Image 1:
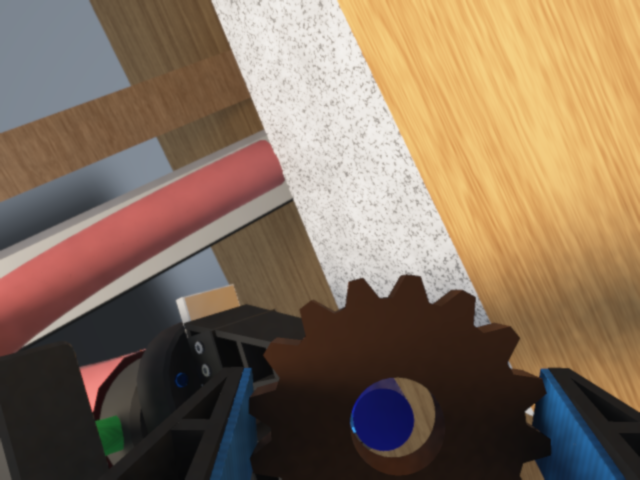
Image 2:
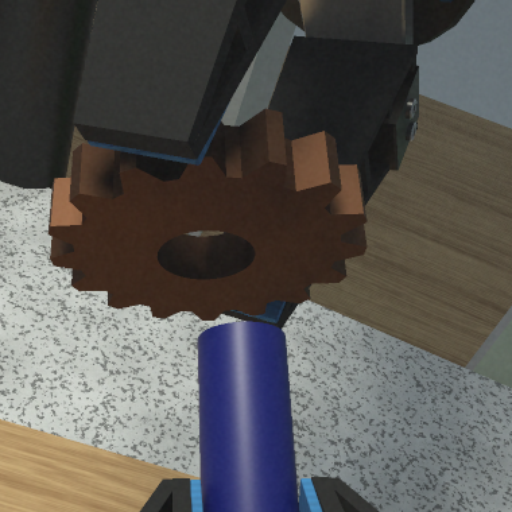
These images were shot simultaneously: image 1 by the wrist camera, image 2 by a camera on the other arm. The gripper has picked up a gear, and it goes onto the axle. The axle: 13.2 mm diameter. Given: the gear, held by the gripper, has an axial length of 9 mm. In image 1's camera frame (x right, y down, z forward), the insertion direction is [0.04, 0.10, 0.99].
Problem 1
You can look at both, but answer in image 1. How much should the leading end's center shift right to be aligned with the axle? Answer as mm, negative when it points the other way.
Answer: -0.2
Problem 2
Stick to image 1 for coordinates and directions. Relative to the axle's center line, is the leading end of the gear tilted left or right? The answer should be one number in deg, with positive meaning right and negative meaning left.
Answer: 0
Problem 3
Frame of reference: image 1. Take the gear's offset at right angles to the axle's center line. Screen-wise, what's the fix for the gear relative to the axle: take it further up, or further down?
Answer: Take it further down on the screen.
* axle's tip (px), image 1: (383, 419)
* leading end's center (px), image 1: (391, 412)
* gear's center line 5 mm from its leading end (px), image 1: (394, 420)
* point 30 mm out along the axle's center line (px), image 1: (401, 472)
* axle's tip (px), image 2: (241, 339)
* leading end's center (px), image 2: (206, 256)
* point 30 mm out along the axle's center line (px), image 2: (233, 174)
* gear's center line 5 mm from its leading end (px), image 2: (205, 230)
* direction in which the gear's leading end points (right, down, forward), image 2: [0.00, 0.91, -0.40]
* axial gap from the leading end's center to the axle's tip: 15.3 mm
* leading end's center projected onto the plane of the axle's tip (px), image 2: (208, 344)
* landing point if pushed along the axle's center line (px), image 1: (384, 394)
